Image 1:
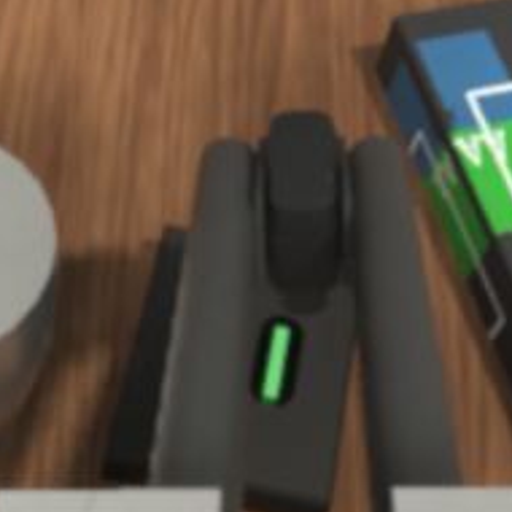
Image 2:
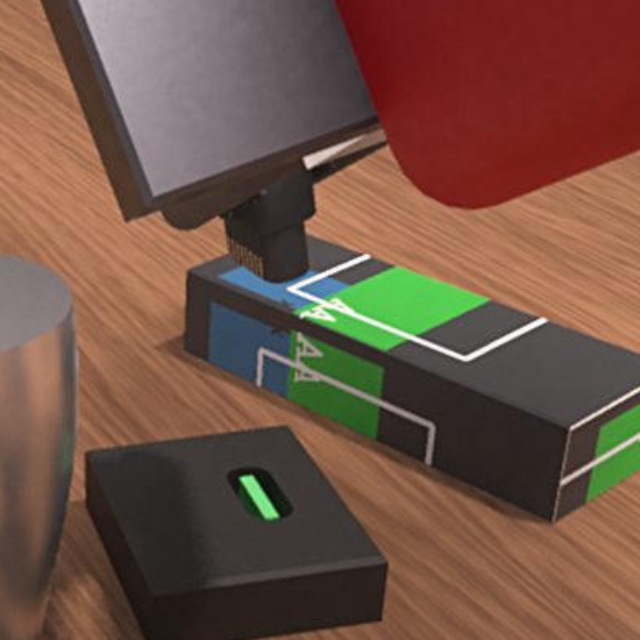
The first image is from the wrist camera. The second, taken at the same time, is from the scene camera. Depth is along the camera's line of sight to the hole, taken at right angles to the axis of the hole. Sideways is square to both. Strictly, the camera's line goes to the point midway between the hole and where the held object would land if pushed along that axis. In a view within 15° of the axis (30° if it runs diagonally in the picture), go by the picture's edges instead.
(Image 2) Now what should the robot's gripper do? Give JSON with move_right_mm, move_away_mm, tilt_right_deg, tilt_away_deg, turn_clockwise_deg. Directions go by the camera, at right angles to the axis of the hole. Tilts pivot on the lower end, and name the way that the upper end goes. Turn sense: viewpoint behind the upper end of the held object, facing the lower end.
{"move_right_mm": 0.8, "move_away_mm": 5.0, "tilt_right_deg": 10, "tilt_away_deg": 4, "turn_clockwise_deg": 10}
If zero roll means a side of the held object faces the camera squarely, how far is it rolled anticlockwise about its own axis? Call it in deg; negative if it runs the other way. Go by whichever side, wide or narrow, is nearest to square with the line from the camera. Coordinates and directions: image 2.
26
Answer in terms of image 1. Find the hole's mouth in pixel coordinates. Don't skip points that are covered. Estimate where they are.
(277, 359)
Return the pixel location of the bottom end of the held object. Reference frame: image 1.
(303, 264)
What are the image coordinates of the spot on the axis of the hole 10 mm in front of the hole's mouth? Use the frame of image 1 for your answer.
(286, 336)
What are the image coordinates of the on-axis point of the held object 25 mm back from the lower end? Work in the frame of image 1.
(302, 169)
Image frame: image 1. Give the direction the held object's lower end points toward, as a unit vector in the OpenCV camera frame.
[0.02, 0.61, 0.79]
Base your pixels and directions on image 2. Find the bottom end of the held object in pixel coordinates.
(268, 262)
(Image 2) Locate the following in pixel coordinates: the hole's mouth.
(259, 492)
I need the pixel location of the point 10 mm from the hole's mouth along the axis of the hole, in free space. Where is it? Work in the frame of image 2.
(262, 441)
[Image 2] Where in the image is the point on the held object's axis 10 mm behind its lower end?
(260, 202)
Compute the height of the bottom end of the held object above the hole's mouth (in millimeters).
44.5 mm
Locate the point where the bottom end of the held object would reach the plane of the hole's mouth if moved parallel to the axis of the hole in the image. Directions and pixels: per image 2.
(253, 508)
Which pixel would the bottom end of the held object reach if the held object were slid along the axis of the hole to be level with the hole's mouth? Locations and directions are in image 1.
(258, 380)
